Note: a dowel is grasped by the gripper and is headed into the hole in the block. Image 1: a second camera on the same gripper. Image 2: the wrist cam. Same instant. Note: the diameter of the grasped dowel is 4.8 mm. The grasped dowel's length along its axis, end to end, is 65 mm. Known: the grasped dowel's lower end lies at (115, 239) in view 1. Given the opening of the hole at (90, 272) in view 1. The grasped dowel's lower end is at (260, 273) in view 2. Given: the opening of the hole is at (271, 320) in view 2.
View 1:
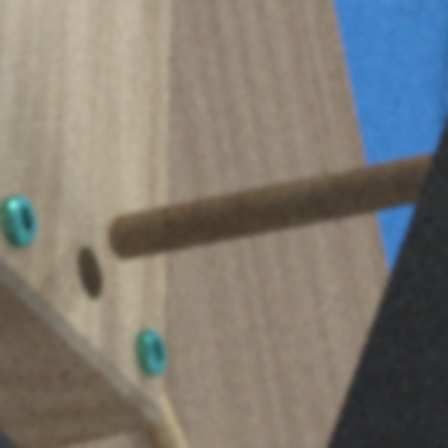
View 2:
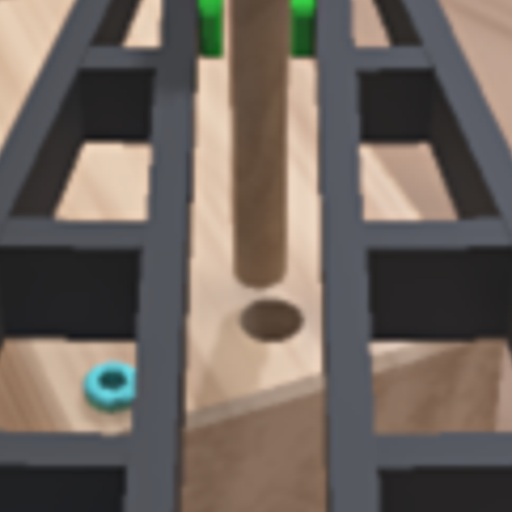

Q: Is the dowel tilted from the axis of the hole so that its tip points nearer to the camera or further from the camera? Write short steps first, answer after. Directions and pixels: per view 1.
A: Tip at (115, 239)
30 mm back along its center line: (386, 185)
If it were straight, that would be at (390, 166)
The difference has a component of 6.8 px nearer to the camera
At about 2.41 px/mm, that's 6.8 / 2.41 = 2.8 mm
Its tail end leans asin(2.8 / 30) = 5° that way, so its tip points further from the camera
So: Further
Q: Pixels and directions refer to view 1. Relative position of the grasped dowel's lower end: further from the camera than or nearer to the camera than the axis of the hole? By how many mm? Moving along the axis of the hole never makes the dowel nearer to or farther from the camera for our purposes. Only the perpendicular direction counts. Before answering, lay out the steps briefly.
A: View 1: tip at (115, 239), hole at (90, 272)
View 2: tip at (260, 273), hole at (271, 320)
Let g be the gap along the axis, d the offset away from view 1's camera, and s the offset downward in view 1
s ≈ -2.6 mm
In view 1 it looks 3.2 mm out along the axis: 0.92 g + 0.4 d = 3.2
In view 2 it looks -1.0 mm across the axis (right is positive): 0.53 d + 0.85 s = -1.0
Solving: g = 2.5 mm, d = 2.3 mm
So: 2.3 mm further
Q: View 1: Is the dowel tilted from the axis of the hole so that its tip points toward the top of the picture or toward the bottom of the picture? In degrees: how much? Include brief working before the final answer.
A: Tip at (115, 239)
30 mm back along its center line: (386, 185)
If it were straight, that would be at (390, 166)
The difference has a component of 17.8 px toward the bottom of the picture
At about 10.08 px/mm, that's 17.8 / 10.08 = 1.8 mm
Its tail end leans asin(1.8 / 30) = 3° that way, so its tip points toward the top of the picture
So: 3° up
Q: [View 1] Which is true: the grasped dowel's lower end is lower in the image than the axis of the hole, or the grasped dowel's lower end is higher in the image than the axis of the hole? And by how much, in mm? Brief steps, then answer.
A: Tip at (115, 239), hole at (90, 272)
Gap along the axis ≈ 2.5 mm
Pushed straight in, it lands at (93, 245)
Its miss has a component of 25.8 px toward the top of the picture
Scale that way ≈ 9.83 px/mm
Offset = 25.8 / 9.83 = 2.6 mm
So: 2.6 mm higher
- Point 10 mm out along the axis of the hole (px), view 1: (181, 248)
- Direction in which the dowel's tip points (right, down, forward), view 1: [-0.95, 0.22, 0.23]
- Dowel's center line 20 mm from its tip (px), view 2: (259, 114)
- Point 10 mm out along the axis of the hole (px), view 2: (271, 236)
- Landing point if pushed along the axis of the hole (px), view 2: (260, 294)
